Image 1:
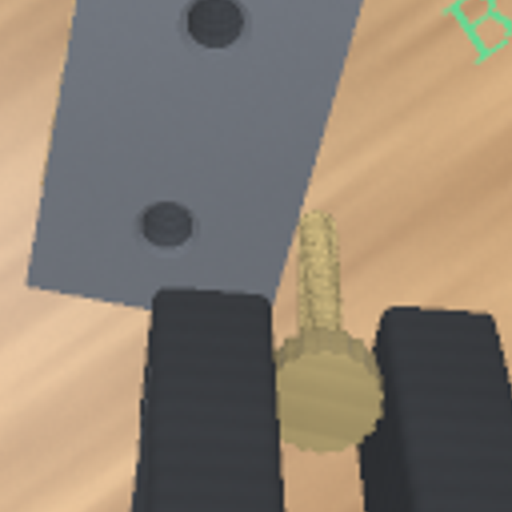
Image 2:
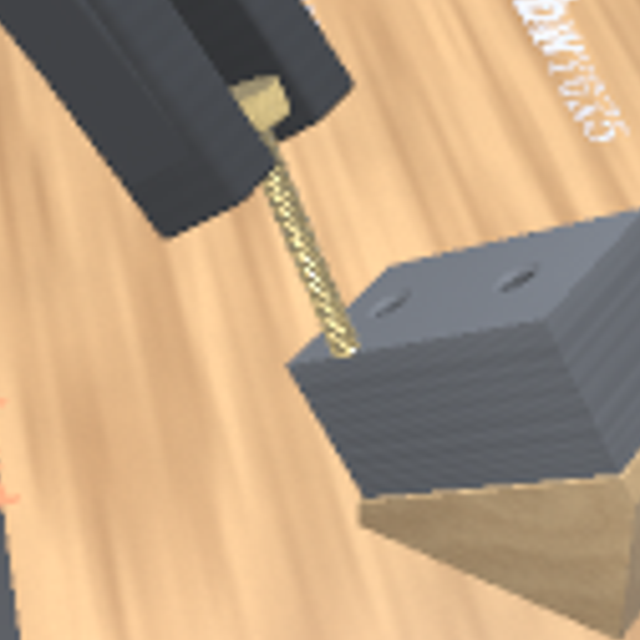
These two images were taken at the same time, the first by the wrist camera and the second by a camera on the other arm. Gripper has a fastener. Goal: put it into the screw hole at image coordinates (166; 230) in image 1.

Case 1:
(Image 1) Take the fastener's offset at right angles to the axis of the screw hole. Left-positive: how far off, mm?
-15 mm
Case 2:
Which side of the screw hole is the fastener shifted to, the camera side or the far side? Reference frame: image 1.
The camera side, 1 mm.
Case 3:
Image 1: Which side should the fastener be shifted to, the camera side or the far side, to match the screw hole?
The far side, 1 mm.
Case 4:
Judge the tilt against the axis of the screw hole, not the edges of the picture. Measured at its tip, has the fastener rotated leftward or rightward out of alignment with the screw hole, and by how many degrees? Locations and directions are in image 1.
Rightward, 2°
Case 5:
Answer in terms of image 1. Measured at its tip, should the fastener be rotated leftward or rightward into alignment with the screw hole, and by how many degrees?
Leftward, 2°
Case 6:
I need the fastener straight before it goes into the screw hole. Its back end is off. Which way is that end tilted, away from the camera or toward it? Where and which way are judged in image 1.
Toward the camera.
